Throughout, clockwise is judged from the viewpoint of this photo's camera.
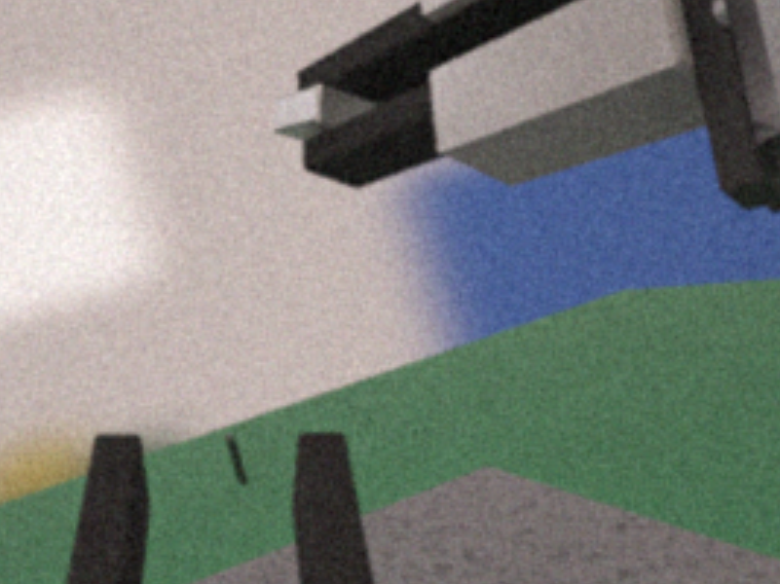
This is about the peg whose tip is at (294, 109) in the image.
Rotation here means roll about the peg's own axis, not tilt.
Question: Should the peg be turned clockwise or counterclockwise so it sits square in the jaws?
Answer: counterclockwise
